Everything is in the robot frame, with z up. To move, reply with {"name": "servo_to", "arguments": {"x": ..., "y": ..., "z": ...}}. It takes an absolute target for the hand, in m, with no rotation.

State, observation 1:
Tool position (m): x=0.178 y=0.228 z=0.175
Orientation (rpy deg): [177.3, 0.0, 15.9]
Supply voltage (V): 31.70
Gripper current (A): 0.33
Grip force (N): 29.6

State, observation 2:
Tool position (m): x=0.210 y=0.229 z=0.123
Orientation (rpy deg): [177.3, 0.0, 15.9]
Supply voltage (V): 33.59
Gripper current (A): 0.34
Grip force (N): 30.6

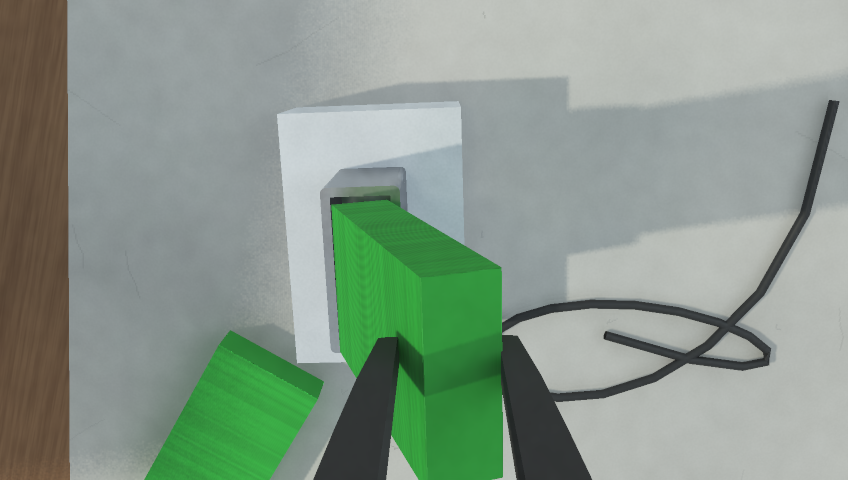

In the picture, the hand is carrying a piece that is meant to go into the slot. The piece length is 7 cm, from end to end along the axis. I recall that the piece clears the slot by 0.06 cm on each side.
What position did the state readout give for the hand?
x=0.210 y=0.229 z=0.123
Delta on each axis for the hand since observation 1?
x=0.032 y=0.001 z=-0.052
